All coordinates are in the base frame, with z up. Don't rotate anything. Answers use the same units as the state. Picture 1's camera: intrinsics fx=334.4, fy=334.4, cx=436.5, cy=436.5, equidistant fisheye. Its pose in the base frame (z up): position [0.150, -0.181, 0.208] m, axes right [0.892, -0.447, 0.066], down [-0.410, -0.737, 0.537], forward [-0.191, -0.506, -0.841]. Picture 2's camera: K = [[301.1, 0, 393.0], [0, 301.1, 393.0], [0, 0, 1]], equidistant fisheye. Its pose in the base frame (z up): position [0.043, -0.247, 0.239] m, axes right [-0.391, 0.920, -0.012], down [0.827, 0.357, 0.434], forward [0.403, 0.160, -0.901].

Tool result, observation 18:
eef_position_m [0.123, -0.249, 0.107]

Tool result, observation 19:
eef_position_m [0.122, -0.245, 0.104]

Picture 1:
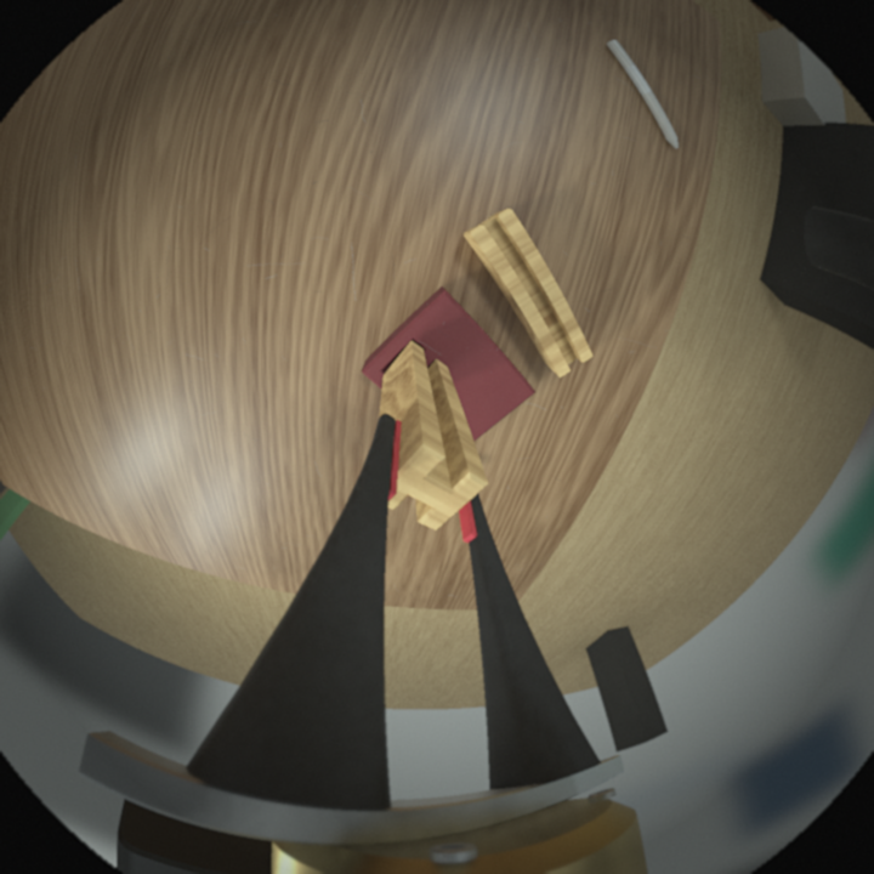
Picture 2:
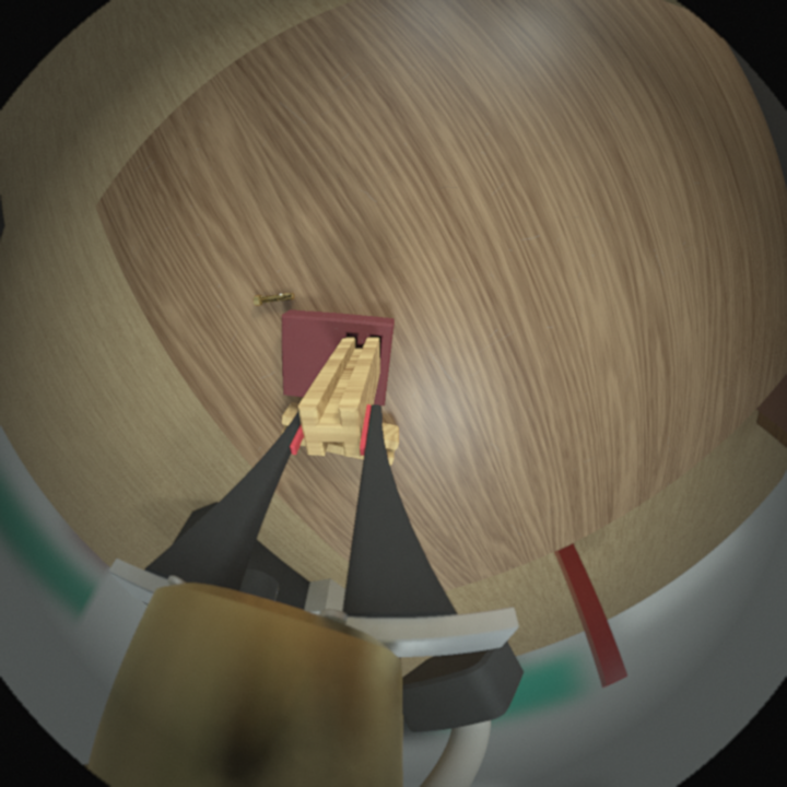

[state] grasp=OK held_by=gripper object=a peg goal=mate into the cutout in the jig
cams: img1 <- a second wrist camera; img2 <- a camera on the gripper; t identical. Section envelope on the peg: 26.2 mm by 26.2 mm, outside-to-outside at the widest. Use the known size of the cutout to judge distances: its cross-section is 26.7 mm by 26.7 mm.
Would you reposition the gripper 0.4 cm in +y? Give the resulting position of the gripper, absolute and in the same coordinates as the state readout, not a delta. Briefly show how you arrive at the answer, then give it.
Now at [0.122, -0.245, 0.104]
Move by [0.000, 0.004, 0.000]
x: 0.122 + 0.000 = 0.122
y: -0.245 + 0.004 = -0.241
z: 0.104 + 0.000 = 0.104
So: [0.122, -0.241, 0.104]
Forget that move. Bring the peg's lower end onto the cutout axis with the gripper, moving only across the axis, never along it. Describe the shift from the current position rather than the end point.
[-0.001, -0.001, 0.000]
